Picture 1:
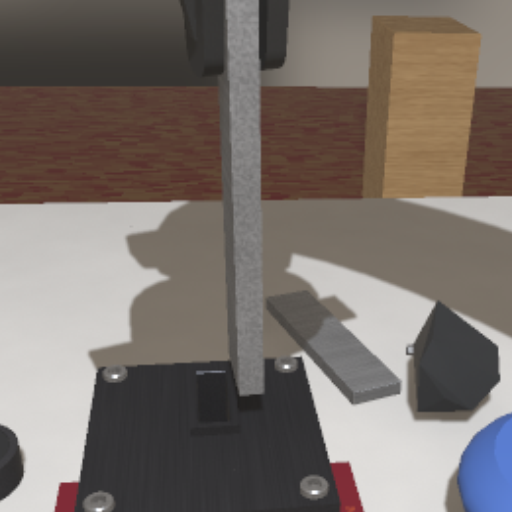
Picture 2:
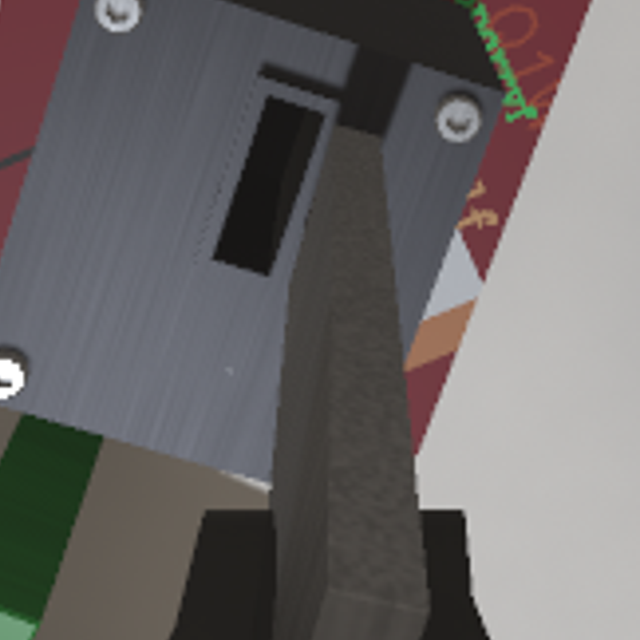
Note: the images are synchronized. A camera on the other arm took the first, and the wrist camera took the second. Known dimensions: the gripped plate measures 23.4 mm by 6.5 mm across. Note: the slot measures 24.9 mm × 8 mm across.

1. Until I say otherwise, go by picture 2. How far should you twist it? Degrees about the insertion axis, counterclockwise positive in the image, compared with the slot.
-3
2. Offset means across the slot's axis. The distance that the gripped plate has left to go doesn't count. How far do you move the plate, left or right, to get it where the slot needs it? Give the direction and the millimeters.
9.4 mm left
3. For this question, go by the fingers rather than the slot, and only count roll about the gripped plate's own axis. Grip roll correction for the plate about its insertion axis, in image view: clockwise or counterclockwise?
counterclockwise
